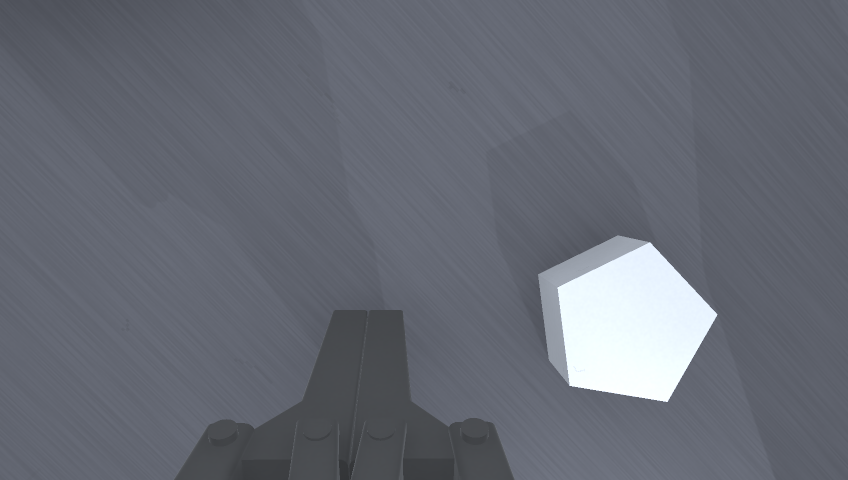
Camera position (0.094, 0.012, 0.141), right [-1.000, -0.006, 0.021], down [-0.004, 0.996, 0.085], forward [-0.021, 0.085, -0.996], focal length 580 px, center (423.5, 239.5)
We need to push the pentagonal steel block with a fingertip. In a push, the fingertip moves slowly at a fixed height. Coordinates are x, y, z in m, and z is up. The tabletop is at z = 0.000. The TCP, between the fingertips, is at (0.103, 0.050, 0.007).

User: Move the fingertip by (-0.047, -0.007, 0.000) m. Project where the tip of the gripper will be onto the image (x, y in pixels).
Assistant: (570, 319)

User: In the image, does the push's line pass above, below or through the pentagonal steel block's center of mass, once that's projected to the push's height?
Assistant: Through it

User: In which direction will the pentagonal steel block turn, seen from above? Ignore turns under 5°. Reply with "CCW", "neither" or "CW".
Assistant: neither

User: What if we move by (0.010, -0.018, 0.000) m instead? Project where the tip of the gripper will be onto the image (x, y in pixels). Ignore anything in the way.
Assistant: (326, 274)
